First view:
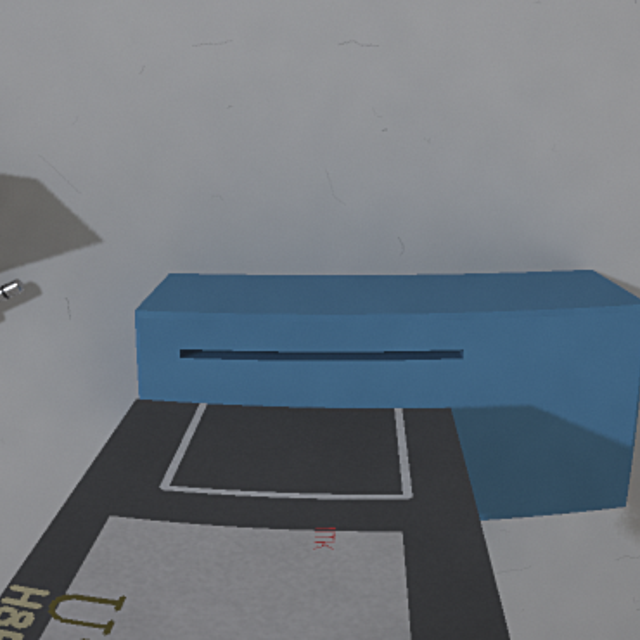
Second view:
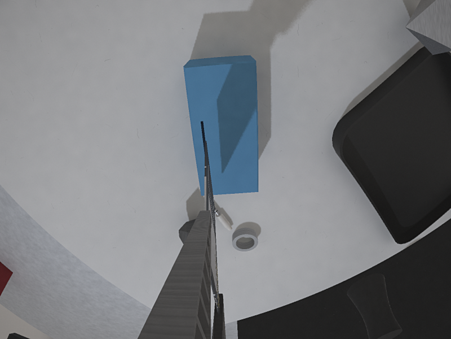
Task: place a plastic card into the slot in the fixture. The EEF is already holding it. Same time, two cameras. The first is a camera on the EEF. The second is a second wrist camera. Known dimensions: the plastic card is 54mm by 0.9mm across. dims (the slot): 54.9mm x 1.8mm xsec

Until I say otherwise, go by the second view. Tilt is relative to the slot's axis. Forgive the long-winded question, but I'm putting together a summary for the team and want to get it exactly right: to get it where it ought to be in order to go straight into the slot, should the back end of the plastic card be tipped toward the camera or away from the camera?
Toward

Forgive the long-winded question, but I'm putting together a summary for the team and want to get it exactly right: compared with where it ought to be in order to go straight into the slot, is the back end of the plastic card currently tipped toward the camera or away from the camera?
Away

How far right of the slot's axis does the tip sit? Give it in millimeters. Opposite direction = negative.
4.1

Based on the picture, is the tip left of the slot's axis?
no

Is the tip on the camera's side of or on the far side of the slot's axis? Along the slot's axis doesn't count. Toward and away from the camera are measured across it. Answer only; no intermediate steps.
far side

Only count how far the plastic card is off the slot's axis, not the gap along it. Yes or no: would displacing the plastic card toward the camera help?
Yes

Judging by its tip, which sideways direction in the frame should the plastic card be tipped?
Right

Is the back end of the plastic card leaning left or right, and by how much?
Right, 3°

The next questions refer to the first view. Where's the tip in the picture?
(291, 408)

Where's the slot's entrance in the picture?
(321, 356)

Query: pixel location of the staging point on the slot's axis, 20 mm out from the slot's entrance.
(320, 393)

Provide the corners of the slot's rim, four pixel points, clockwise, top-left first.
(182, 349), (460, 349), (460, 358), (182, 358)

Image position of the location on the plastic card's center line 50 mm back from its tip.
(253, 585)

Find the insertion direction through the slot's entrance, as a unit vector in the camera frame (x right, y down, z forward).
[0.02, -0.02, 1.00]

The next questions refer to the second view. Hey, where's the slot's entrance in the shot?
(206, 156)

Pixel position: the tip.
(210, 176)

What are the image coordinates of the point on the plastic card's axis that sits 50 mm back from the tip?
(211, 231)

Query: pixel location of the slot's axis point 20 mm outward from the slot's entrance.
(204, 170)

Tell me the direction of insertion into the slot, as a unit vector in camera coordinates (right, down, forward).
[-0.01, -0.52, 0.85]

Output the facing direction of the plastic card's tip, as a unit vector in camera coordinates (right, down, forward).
[-0.06, -0.55, 0.83]

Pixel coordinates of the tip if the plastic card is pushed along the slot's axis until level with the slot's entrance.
(211, 162)

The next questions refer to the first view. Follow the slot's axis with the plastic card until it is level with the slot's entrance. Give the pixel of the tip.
(295, 371)
